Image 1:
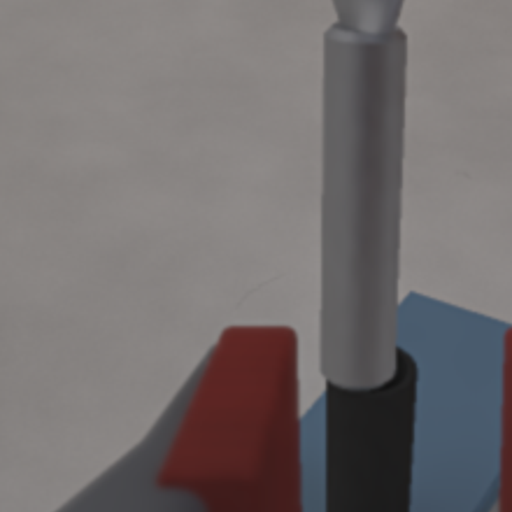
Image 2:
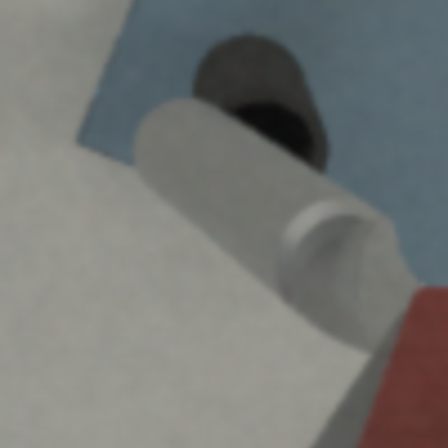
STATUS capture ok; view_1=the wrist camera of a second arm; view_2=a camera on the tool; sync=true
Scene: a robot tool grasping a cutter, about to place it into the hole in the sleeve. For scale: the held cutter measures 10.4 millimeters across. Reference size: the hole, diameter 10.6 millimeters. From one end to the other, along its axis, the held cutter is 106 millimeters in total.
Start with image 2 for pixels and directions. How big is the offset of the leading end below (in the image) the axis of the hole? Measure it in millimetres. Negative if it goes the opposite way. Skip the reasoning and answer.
-1.9
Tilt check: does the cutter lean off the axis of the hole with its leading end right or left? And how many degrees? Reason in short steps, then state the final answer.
Leading end at [182, 147]
50 mm back along its center line: [352, 273]
If it were straight, that would be at [188, 289]
The difference has a component of 165.8 px right
At about 13.21 px/mm, that's 165.8 / 13.21 = 12.6 mm
Its rear end leans asin(12.6 / 50) = 15° that way, so its leading end points left
=> Left, 15°
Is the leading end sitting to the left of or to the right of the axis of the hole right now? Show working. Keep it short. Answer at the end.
Leading end at [182, 147], hole at [263, 150]
Gap along the axis ≈ 5.1 mm
Pushed straight in, it lands at [181, 137]
Its miss has a component of 80.7 px left
Scale that way ≈ 9.87 px/mm
Offset = 80.7 / 9.87 = 8.2 mm
=> Left
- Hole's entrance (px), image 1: [371, 367]
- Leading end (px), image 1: [357, 376]
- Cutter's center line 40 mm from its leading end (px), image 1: [364, 87]
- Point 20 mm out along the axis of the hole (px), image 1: [374, 254]
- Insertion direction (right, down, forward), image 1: [-0.03, 0.76, 0.65]
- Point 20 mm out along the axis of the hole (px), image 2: [274, 196]
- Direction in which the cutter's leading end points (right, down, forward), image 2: [-0.46, -0.29, 0.84]
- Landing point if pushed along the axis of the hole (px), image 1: [356, 404]
